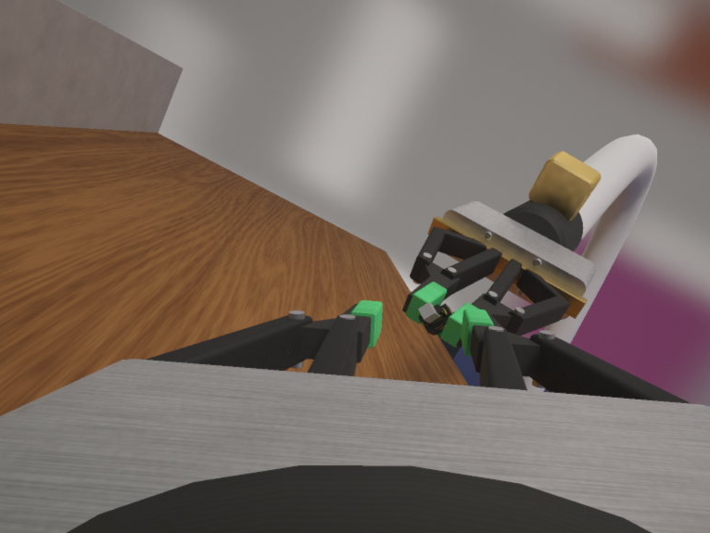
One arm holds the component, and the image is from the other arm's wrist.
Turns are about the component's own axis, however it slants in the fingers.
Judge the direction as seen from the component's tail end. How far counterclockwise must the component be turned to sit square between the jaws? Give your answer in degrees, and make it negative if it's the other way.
-27

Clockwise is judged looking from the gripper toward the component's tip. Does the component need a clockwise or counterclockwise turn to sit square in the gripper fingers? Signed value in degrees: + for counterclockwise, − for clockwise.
-27

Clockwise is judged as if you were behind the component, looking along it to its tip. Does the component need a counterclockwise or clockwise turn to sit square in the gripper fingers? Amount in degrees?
clockwise, 27°
